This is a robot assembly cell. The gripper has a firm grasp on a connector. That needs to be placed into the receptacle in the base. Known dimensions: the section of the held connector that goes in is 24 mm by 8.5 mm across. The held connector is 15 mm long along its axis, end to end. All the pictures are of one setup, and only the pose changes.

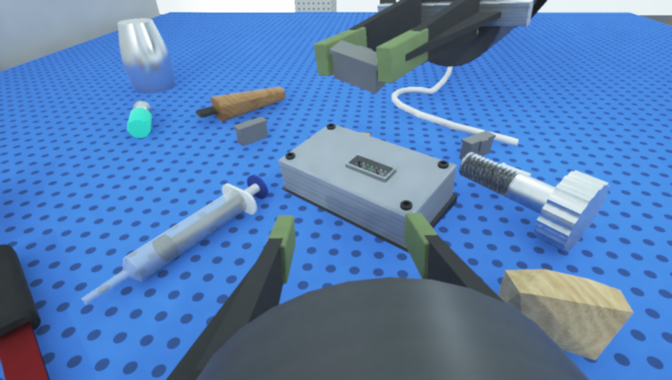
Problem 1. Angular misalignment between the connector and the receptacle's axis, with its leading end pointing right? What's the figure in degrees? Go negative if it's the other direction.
-3

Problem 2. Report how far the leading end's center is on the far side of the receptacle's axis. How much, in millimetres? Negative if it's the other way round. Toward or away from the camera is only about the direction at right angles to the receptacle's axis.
1

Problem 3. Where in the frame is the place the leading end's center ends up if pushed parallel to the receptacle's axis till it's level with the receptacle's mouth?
(364, 164)

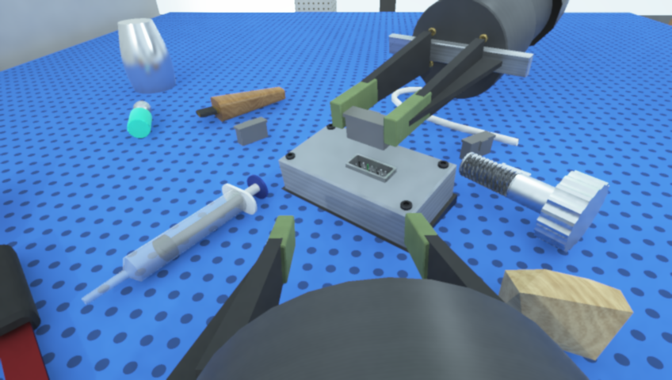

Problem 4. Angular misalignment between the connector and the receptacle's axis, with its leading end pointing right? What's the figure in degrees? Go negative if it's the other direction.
0

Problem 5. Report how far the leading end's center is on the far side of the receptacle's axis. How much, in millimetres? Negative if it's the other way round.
0

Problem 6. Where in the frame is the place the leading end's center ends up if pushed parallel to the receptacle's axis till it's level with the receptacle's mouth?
(370, 165)

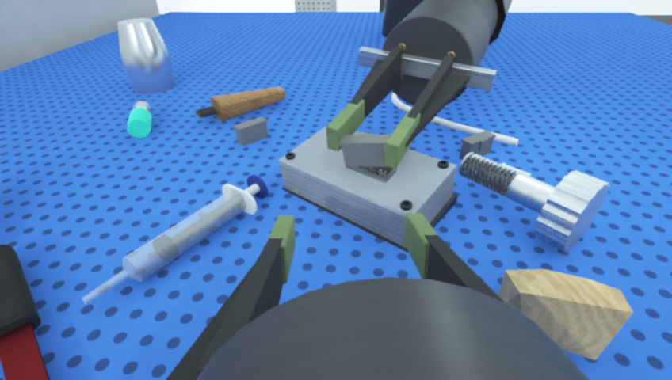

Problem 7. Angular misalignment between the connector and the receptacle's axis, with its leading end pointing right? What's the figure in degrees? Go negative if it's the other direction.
5

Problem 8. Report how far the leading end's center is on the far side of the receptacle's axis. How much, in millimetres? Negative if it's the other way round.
-2

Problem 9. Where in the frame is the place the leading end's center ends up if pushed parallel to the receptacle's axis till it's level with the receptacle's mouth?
(368, 167)

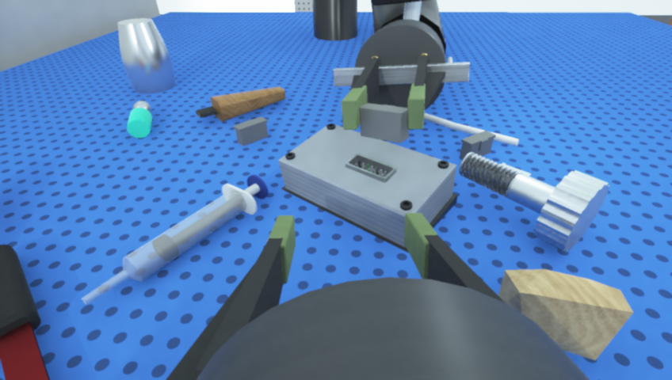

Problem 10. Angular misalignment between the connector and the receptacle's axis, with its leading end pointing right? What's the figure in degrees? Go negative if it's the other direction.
0

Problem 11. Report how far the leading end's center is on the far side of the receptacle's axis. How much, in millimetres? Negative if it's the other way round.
-6

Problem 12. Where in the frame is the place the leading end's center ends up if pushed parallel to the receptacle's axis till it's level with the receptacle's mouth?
(384, 171)

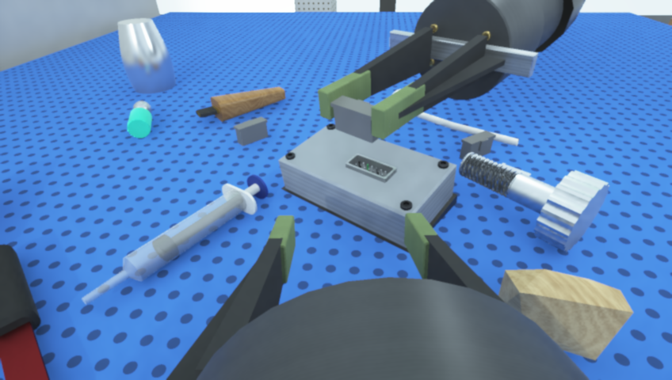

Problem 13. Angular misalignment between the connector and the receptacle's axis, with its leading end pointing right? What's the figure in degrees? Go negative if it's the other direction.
0

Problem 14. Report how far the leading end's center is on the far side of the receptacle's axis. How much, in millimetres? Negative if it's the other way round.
-6

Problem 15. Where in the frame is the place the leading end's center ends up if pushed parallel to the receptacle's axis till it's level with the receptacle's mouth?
(361, 172)
